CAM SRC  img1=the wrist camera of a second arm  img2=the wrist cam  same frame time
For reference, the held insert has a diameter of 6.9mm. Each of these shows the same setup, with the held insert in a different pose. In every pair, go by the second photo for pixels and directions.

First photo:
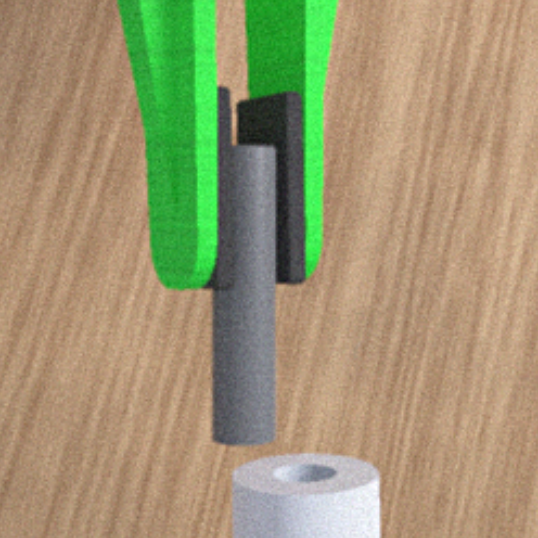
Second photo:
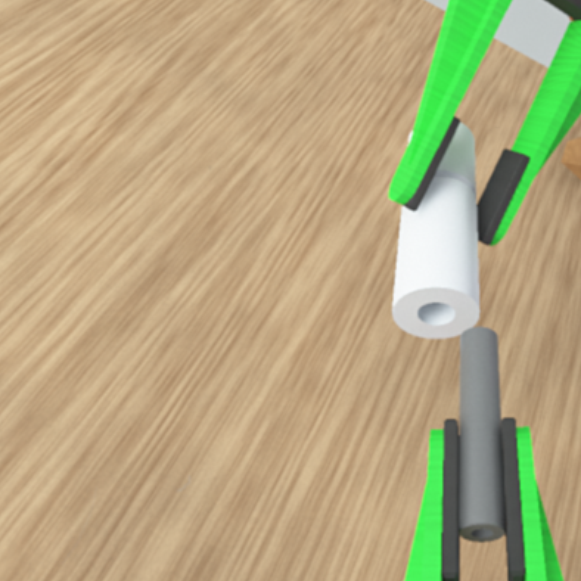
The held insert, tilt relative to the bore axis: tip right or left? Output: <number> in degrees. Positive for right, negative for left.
+1
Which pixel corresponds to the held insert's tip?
[479, 337]

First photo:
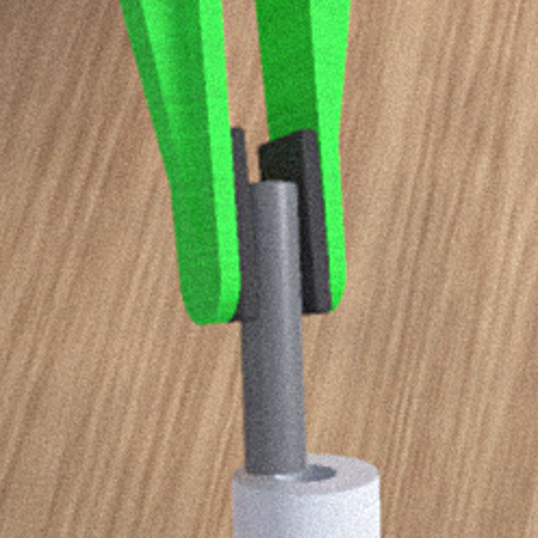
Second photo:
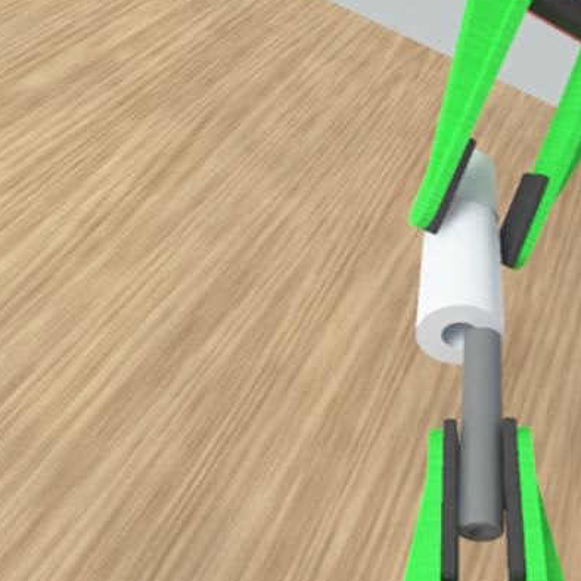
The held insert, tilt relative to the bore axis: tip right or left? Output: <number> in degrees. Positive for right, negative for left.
+2
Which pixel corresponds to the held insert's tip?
[482, 338]

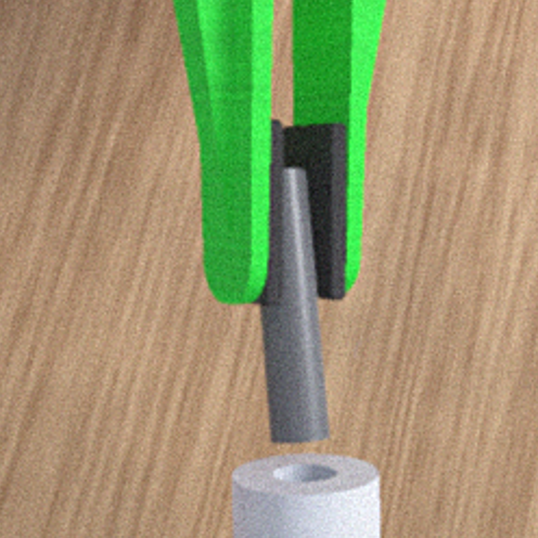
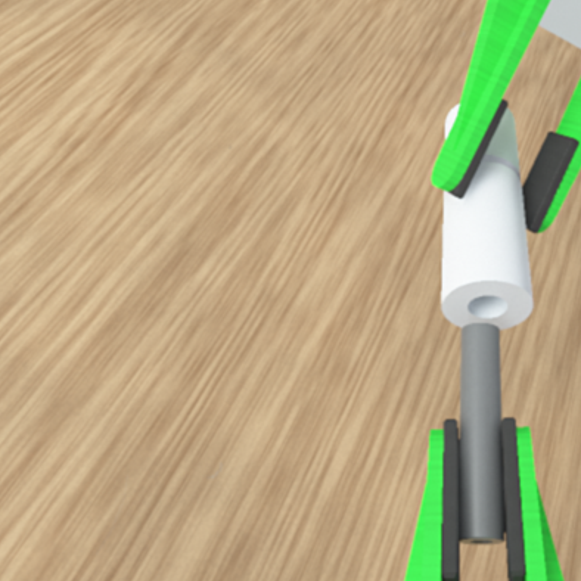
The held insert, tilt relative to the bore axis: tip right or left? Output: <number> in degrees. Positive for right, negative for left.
+1
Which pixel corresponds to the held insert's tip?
[480, 330]

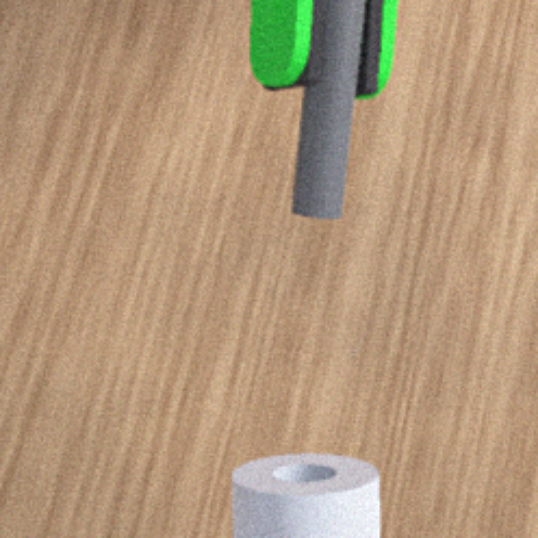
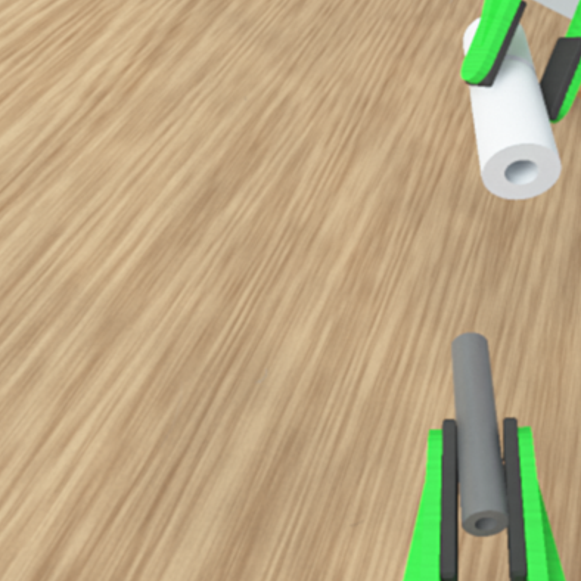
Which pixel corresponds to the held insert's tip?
[469, 345]
